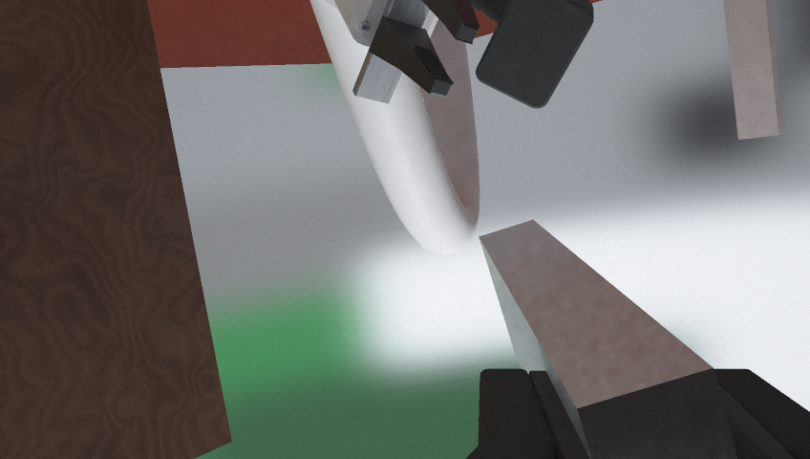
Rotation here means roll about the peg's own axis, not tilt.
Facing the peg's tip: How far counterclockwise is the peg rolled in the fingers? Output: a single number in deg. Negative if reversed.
-17.9
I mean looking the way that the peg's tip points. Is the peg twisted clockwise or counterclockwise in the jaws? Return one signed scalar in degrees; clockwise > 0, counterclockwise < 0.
-17.9
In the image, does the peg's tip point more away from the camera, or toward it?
Away
